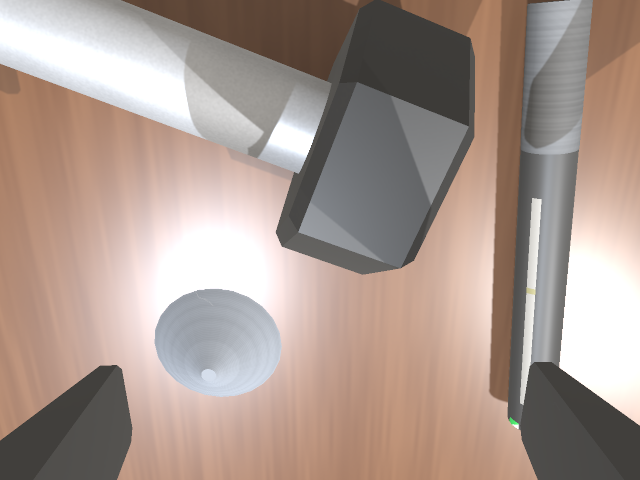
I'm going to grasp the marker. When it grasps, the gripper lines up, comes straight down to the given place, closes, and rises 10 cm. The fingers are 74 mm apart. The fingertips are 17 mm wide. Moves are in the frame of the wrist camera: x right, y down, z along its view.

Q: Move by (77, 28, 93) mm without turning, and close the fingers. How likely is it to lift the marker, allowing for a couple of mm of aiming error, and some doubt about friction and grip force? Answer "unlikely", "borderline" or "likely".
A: borderline

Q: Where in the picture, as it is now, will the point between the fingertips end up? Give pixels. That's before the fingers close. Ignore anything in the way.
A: (537, 400)

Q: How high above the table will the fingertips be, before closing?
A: 9 mm

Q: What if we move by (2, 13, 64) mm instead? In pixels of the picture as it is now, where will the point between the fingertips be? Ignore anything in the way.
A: (331, 379)

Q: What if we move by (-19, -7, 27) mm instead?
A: (245, 333)

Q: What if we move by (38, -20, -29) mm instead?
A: (609, 309)
